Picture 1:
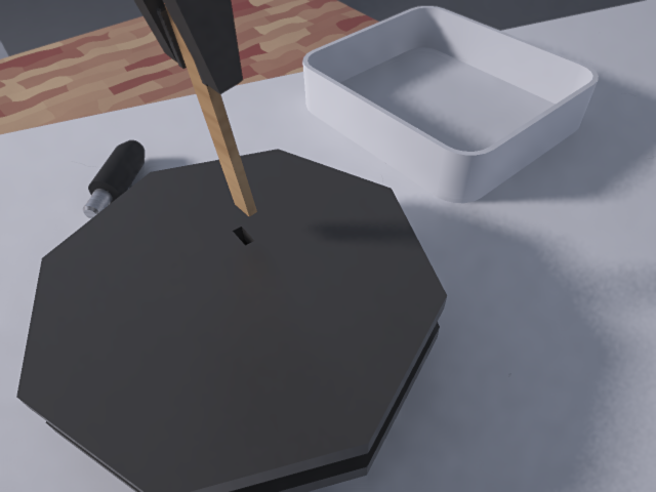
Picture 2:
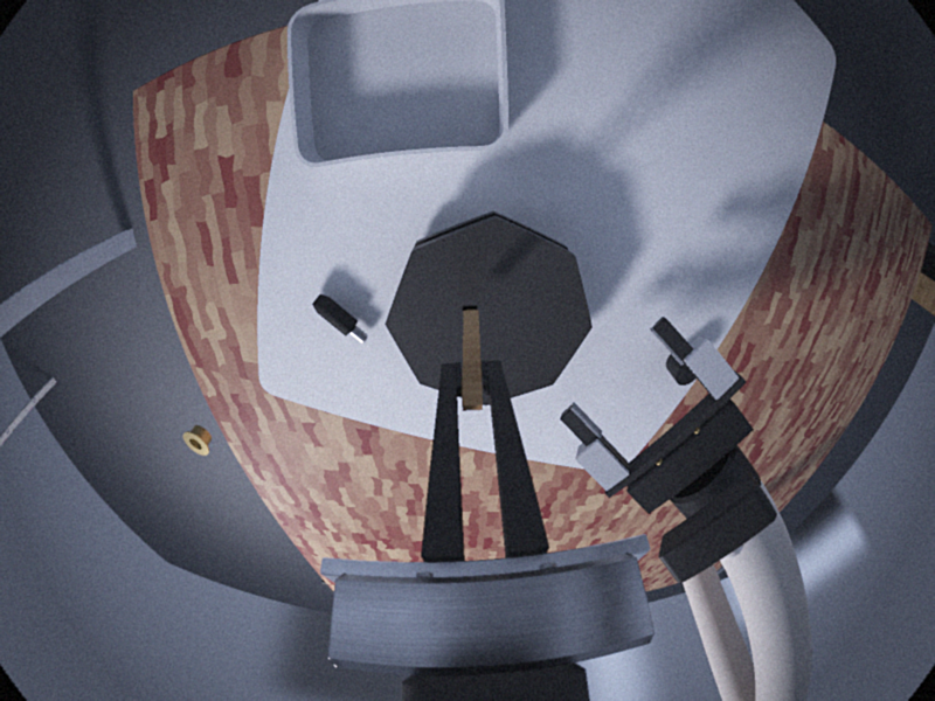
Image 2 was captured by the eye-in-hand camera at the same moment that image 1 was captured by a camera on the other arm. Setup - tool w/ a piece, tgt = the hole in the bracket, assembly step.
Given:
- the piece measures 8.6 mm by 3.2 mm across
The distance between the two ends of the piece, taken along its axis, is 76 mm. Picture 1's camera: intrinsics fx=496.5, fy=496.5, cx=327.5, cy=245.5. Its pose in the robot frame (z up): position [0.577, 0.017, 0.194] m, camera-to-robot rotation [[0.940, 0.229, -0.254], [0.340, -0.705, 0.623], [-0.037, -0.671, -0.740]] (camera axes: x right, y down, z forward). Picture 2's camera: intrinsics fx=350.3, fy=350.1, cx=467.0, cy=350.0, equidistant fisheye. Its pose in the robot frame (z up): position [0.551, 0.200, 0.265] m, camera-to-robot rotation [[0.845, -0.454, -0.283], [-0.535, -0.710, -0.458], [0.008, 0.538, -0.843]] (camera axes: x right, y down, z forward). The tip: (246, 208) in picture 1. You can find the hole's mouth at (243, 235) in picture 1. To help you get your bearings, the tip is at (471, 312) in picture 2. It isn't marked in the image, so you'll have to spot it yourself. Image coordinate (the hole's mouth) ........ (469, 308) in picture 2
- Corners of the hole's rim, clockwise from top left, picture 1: (232, 230), (241, 226), (254, 240), (245, 245)
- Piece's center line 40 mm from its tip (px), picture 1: (212, 106)
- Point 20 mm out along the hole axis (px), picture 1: (233, 193)
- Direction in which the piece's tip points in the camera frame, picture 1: [0.10, 0.64, 0.76]
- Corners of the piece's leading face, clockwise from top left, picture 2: (463, 310), (478, 309), (478, 314), (463, 315)
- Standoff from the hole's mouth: 12.0 mm
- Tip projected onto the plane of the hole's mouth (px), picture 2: (470, 304)
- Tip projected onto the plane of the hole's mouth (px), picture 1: (251, 232)
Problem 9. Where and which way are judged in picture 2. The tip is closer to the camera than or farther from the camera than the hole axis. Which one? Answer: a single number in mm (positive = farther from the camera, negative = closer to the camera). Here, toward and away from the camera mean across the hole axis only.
-3.0
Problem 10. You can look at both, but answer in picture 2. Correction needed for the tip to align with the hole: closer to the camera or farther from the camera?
Farther
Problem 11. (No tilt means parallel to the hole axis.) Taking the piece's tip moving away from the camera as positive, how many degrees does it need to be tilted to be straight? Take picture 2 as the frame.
5°
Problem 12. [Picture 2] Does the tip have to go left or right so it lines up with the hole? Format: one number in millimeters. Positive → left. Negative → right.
0.7
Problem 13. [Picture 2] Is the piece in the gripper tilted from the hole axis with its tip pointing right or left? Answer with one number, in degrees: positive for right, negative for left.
1
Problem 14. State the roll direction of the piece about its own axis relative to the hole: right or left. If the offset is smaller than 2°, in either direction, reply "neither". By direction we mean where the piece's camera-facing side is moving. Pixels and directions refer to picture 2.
Left
